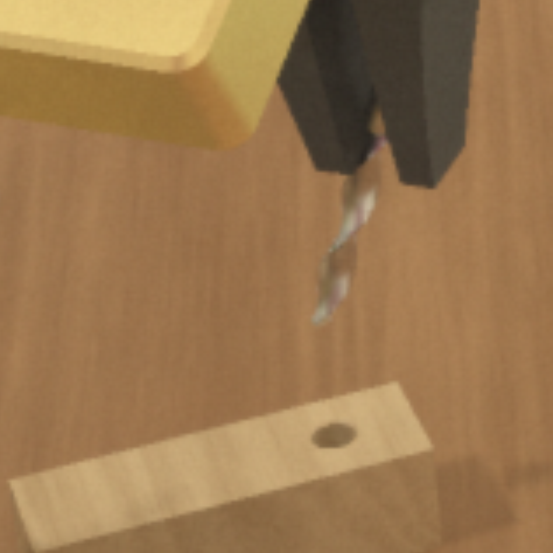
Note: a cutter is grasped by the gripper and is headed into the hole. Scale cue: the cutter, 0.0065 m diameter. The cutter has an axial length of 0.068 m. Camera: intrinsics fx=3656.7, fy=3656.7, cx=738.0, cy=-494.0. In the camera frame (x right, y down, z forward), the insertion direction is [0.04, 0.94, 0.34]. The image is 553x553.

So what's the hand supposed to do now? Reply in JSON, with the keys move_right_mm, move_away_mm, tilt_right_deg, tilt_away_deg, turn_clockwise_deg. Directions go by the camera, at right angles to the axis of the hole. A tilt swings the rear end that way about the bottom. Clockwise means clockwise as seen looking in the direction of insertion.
{"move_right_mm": 0.1, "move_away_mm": 0.2, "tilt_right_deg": -19, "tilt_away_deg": 1, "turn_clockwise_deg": 0}
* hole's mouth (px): [333, 434]
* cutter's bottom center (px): [322, 317]
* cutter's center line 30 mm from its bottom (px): [367, 167]
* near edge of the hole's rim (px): [335, 446]
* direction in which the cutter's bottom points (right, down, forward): [-0.29, 0.91, 0.30]

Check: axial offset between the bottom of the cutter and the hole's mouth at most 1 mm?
no
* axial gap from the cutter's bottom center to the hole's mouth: 24 mm
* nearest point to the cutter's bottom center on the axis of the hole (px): [322, 316]
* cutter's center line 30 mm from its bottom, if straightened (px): [307, 164]
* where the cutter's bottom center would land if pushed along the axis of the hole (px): [333, 435]
